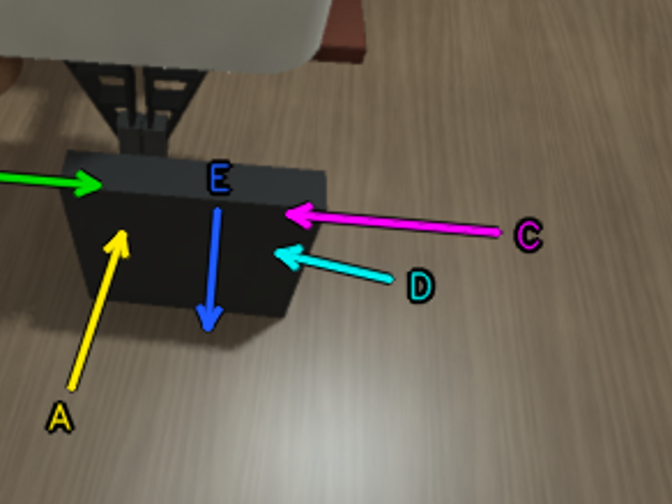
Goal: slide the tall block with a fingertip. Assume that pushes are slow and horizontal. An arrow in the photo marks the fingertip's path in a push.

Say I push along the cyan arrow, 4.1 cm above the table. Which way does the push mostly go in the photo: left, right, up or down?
left

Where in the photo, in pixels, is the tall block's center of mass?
(189, 244)

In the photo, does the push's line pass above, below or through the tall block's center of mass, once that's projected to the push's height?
Through it

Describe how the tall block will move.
It slides along with almost no turn.
